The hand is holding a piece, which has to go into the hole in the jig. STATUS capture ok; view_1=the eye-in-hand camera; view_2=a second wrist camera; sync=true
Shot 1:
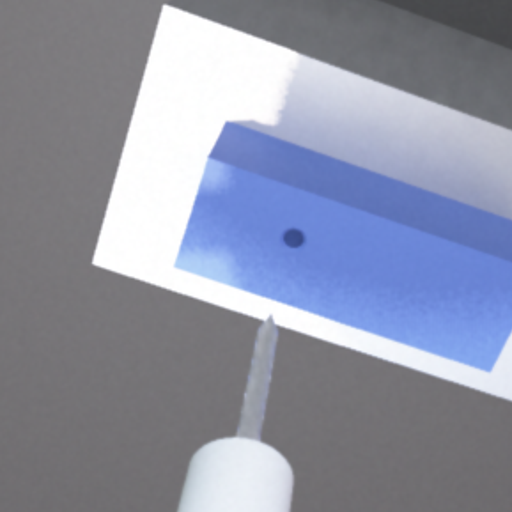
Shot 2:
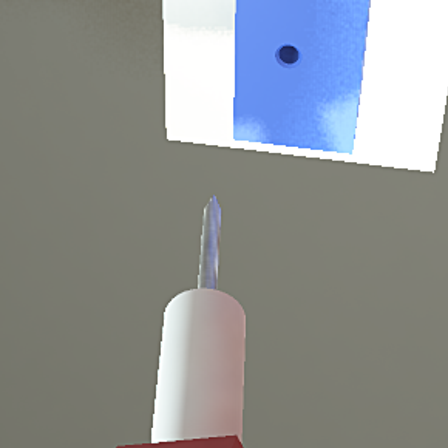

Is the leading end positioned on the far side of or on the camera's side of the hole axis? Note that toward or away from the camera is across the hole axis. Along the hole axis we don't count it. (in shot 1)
camera's side
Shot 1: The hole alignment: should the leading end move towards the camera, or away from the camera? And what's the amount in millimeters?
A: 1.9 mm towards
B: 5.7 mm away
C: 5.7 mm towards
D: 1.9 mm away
B
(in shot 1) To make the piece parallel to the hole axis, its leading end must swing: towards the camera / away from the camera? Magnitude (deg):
away, 7.0°
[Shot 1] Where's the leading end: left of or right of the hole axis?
left
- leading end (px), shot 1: (271, 314)
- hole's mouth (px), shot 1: (293, 240)
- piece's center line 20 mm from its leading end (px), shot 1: (245, 454)
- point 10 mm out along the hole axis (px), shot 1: (288, 272)
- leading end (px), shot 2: (213, 196)
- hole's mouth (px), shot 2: (288, 56)
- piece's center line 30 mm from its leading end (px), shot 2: (201, 367)
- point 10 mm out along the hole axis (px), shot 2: (279, 94)
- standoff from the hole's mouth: 31.1 mm
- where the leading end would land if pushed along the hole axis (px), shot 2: (249, 64)
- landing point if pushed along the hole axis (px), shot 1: (292, 202)
